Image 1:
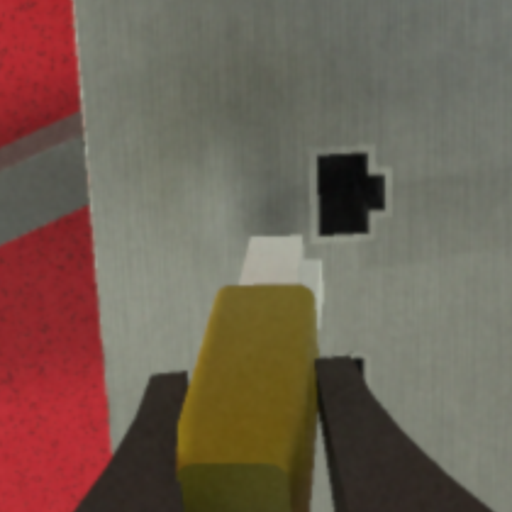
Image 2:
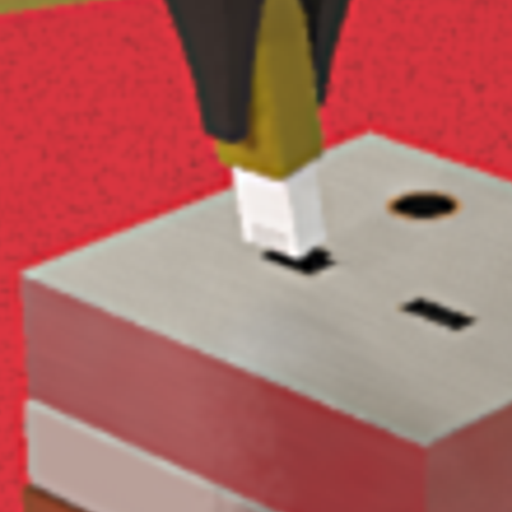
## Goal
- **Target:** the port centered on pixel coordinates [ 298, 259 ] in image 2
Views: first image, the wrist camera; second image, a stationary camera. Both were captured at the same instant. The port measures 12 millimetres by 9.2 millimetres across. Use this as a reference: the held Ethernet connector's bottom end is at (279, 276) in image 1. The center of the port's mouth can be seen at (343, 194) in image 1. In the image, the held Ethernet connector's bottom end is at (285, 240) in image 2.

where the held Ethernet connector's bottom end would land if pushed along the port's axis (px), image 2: (287, 289)

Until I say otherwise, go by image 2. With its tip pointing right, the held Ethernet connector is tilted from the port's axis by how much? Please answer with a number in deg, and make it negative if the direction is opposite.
7

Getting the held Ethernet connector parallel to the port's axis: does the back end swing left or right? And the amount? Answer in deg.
right, 7 deg
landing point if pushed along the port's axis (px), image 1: (275, 246)
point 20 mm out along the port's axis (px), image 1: (364, 265)
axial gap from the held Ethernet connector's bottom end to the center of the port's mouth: 8.6 mm

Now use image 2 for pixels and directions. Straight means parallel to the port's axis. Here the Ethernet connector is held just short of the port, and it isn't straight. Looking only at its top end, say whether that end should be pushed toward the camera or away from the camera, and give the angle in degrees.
Away from the camera, 6°
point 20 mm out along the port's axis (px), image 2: (295, 146)

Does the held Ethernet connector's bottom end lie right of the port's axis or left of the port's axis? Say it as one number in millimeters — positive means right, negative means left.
-1.9
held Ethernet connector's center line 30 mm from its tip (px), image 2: (258, 73)

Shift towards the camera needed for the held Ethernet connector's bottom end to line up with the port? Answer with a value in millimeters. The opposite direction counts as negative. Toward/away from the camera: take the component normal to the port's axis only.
-11.6

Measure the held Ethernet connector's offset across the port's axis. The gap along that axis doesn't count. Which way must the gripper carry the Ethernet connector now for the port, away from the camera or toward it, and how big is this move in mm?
Away from the camera, 11.6 mm.
